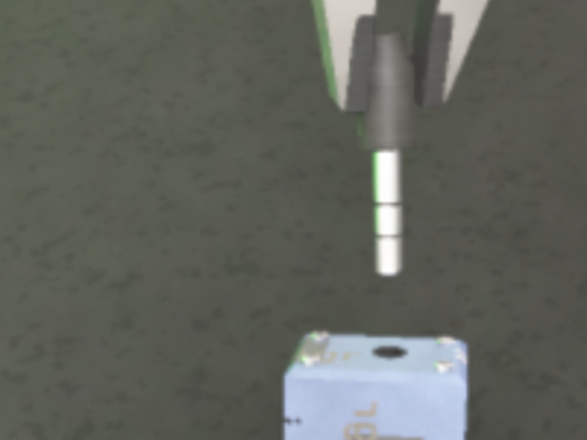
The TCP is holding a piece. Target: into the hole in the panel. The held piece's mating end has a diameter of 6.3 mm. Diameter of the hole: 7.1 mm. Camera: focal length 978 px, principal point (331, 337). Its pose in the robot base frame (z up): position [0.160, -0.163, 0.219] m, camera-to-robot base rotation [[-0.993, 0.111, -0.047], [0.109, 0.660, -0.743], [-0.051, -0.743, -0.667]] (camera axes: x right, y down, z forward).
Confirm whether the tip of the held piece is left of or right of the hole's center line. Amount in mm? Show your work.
Tip at (389, 273), hole at (389, 352)
Gap along the axis ≈ 19.9 mm
Pushed straight in, it lands at (387, 351)
Its miss has a component of 1.7 px left
Scale that way ≈ 4.07 px/mm
Offset = 1.7 / 4.07 = 0.4 mm
Final answer: 0.4 mm left
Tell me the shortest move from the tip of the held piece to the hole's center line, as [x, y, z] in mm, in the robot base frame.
[-0.3, 0.8, 0.3]
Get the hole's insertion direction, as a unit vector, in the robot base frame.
[0.09, 0.37, -0.92]
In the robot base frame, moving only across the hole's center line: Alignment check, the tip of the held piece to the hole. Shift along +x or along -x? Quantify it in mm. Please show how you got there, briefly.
Move right ≈ 0.4 mm, along [-0.99, 0.16, -0.03]
Move farther from the camera ≈ -0.8 mm, along [-0.14, -0.91, -0.38]
x: 0.4 × -0.99 + -0.8 × -0.14 = -0.3 mm
Final answer: 0.3 mm -x
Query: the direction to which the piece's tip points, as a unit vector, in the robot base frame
[0.06, 0.43, -0.90]
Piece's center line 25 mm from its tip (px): (387, 168)
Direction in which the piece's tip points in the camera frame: [0.03, 0.96, 0.28]
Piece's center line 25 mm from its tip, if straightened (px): (391, 169)
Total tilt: 4 degrees
